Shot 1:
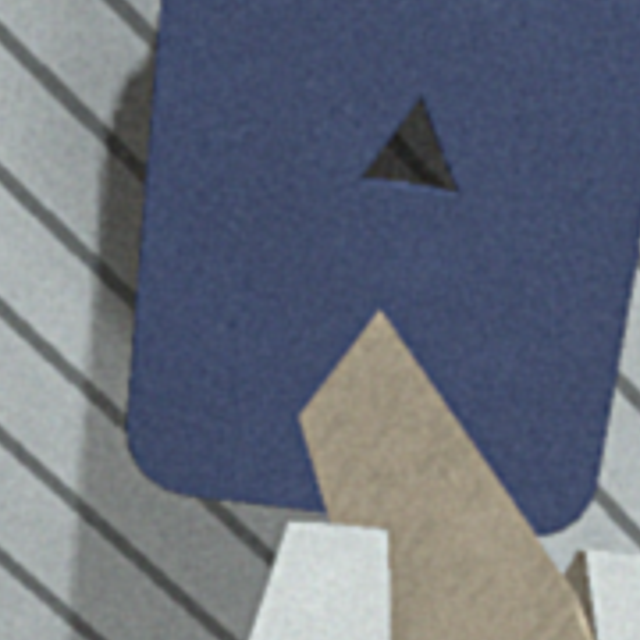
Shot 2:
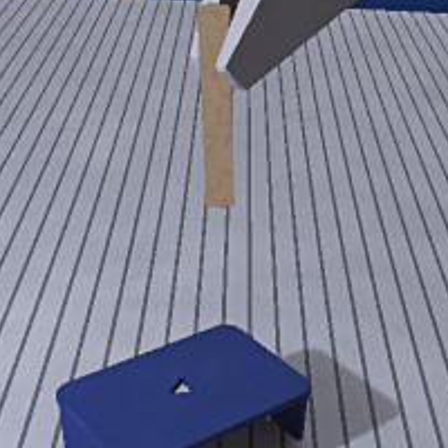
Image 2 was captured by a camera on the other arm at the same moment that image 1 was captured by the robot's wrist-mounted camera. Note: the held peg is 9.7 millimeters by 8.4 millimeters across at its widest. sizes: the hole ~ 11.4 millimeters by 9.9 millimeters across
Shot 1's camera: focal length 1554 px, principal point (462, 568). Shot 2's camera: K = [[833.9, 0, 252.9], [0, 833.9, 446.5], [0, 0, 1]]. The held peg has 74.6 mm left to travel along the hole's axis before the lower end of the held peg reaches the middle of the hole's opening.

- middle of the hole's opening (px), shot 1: (412, 157)
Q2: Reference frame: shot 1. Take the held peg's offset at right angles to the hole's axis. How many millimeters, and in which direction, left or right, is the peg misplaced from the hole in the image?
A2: 6.0 mm, left
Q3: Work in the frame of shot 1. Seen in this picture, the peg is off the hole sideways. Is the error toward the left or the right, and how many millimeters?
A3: Toward the left, 6.0 mm
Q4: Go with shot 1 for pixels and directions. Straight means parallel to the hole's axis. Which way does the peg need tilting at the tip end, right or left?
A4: Right
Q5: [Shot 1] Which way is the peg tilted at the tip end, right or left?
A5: Left
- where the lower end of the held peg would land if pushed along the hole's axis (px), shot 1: (362, 257)
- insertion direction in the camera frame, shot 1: [-0.07, -0.31, 0.95]
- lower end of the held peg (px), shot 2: (219, 204)
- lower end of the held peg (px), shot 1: (369, 385)
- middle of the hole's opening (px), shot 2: (183, 386)
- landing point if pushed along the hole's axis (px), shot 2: (215, 381)
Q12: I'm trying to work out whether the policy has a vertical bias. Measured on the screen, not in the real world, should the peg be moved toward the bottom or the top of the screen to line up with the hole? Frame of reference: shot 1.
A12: Top
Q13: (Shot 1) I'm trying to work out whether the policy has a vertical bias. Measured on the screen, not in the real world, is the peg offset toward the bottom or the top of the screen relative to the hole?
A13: Bottom
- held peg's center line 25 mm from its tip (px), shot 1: (417, 478)
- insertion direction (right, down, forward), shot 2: [-0.05, 0.75, 0.66]
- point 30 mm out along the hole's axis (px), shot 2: (183, 321)
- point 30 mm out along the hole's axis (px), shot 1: (423, 176)
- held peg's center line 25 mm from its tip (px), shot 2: (216, 128)
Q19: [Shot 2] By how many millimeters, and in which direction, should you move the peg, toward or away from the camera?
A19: 3.7 mm toward the camera
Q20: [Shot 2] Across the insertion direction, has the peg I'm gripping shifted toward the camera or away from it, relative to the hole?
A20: It has shifted away from the camera.
